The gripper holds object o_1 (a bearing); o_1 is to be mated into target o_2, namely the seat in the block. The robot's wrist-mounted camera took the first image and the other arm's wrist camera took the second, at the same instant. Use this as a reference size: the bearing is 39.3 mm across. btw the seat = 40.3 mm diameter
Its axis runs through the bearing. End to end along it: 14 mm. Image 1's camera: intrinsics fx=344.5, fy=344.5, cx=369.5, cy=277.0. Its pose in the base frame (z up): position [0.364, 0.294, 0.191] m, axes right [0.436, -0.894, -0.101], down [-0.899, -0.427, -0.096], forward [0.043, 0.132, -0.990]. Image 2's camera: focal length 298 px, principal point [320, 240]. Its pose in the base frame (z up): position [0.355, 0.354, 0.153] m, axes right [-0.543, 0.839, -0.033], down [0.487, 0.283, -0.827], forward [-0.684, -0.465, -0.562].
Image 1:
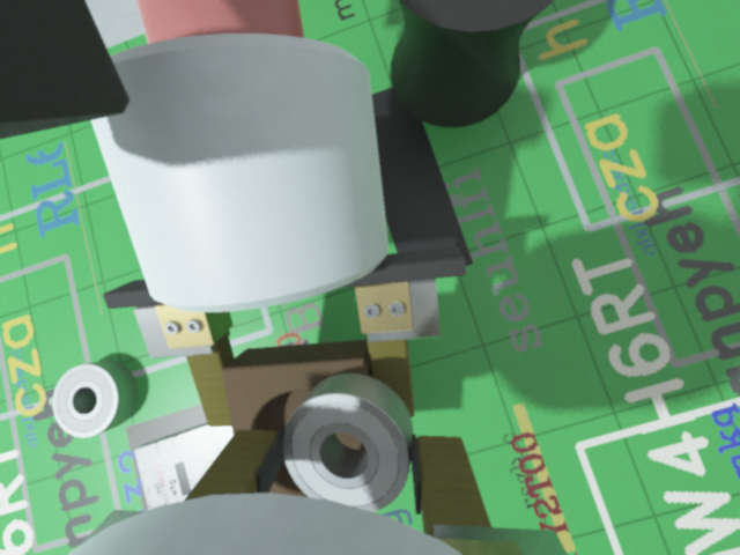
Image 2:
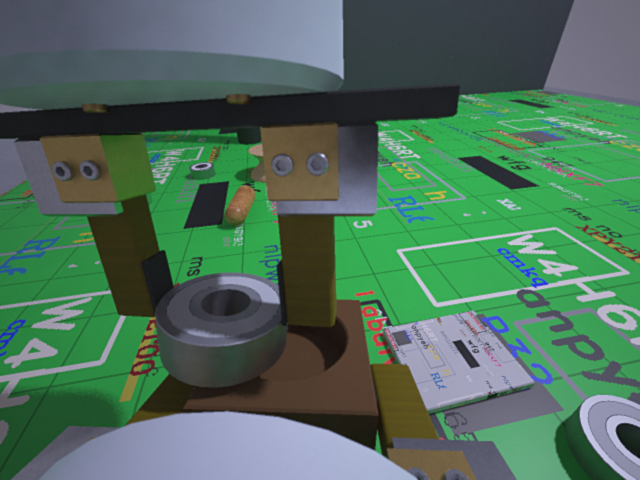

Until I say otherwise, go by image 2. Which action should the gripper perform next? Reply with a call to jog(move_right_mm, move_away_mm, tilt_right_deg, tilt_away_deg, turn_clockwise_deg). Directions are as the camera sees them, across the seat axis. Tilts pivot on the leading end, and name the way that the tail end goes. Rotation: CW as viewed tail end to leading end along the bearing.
jog(21.3, 2.0, -6, 2, 0)
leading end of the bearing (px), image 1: [355, 428]
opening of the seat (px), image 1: [304, 444]
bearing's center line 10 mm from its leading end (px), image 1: [347, 447]
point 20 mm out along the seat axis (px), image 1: [286, 485]
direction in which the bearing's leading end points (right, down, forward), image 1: [0.20, -0.14, 0.97]
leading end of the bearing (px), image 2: [226, 338]
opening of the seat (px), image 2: [290, 335]
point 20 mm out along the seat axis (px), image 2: [288, 285]
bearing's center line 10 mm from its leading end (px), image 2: [226, 312]
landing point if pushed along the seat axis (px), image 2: [228, 348]
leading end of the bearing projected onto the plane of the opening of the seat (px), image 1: [356, 421]
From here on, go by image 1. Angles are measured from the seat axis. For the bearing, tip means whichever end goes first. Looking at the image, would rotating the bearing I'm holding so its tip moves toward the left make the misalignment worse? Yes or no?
No
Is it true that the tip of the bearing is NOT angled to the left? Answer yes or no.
yes
